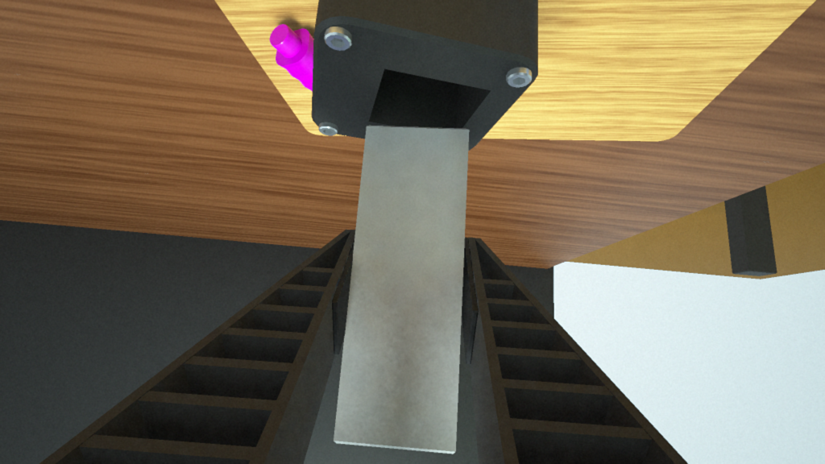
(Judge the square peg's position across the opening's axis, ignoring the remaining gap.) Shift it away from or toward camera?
Toward
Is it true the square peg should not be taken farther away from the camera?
Yes
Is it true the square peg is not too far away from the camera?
No
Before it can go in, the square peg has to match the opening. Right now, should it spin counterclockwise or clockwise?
clockwise
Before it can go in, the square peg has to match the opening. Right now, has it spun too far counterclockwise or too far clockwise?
counterclockwise
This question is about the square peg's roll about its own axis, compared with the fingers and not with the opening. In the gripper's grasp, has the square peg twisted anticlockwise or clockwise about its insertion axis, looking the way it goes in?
Anticlockwise
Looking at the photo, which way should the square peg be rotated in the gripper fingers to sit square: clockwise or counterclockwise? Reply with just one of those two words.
clockwise
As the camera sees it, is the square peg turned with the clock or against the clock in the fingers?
against
